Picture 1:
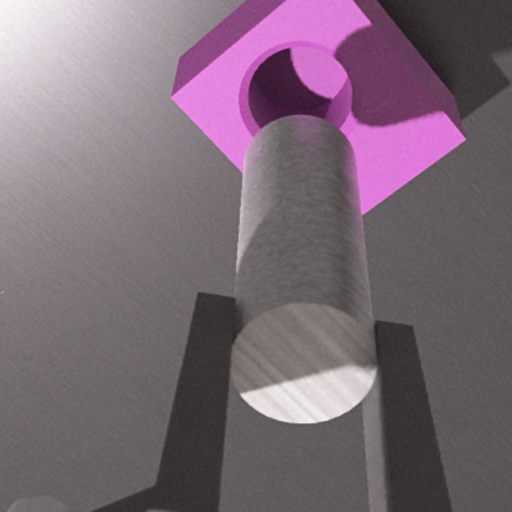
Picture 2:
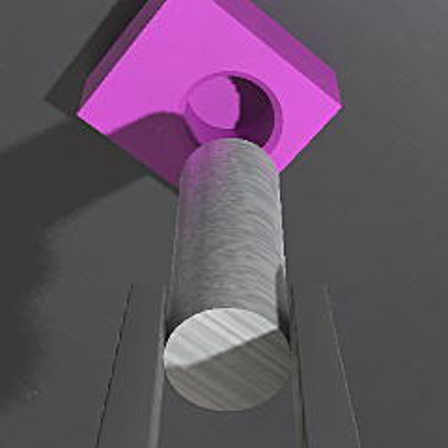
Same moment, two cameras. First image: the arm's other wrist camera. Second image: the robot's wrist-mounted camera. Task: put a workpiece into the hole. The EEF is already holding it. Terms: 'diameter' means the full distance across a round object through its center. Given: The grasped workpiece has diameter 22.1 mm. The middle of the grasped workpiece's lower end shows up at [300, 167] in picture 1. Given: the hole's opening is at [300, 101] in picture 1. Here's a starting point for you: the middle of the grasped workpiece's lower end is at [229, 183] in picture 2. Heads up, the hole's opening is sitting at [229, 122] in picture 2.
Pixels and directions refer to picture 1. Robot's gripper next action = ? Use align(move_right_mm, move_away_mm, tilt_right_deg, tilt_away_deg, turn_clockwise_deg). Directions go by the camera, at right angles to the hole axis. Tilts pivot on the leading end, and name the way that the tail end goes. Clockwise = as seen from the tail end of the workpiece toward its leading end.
align(0.1, 0.0, 0, 0, 0)
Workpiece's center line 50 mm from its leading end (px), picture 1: [302, 305]
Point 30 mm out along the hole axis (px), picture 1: [300, 161]
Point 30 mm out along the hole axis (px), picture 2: [229, 177]
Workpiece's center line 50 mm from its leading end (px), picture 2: [228, 307]
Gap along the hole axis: 32.9 mm
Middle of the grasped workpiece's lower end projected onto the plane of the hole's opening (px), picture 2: [229, 122]
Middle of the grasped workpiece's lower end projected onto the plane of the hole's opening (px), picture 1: [299, 100]
